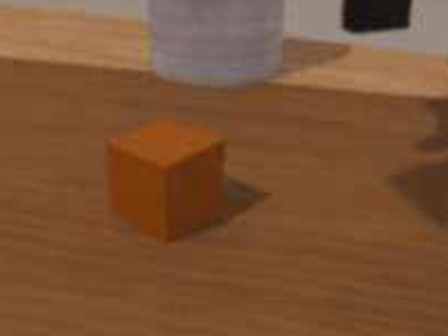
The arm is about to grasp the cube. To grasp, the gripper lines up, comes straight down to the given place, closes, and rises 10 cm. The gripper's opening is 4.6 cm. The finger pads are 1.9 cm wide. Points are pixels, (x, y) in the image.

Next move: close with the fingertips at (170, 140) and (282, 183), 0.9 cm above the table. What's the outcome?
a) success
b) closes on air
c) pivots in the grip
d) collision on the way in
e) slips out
b
